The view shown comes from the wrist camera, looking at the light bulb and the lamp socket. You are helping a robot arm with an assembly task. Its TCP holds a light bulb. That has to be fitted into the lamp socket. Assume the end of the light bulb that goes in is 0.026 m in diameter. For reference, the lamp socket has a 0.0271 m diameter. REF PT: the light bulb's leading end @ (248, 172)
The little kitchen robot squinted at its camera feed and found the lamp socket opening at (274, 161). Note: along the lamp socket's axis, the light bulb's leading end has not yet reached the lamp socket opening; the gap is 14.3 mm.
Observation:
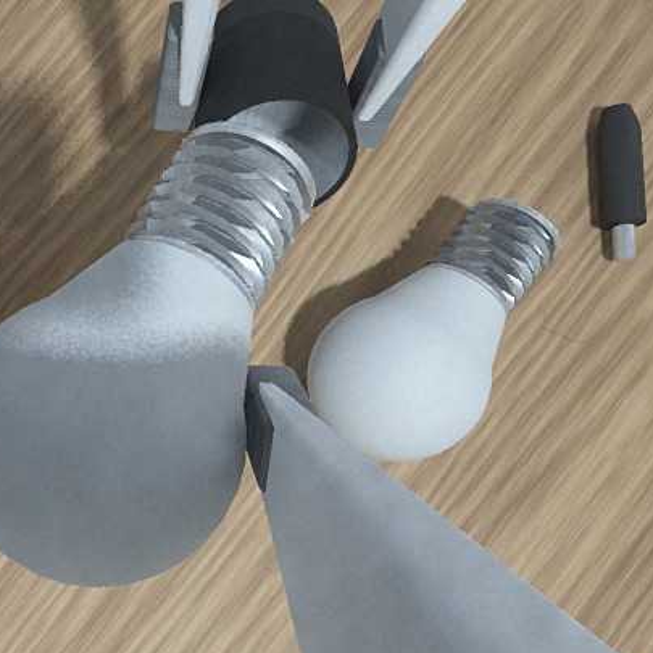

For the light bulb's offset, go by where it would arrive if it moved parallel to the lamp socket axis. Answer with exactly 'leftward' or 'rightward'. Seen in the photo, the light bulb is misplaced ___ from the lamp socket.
leftward
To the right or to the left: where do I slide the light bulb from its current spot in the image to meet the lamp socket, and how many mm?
To the right, 4.7 mm
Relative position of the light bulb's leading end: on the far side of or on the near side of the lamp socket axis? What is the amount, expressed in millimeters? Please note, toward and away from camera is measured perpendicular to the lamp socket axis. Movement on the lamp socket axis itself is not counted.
10.3 mm to the near side
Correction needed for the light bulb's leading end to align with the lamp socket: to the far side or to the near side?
far side
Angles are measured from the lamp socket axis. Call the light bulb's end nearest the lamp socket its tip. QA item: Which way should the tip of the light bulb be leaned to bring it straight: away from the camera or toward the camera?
The tip should be leaned 10° away from the camera.
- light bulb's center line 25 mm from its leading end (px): (182, 285)
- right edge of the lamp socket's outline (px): (348, 150)
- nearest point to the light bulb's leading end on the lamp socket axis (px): (278, 212)
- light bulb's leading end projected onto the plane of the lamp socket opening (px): (245, 121)
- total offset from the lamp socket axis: 11.3 mm
